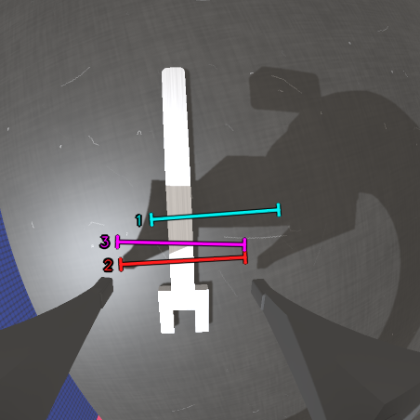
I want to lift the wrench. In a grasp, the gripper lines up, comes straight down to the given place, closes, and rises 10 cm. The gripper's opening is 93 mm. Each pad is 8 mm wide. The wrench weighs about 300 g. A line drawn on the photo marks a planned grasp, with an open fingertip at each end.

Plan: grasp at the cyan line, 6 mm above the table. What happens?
It's held firmly, and lifts cleanly.
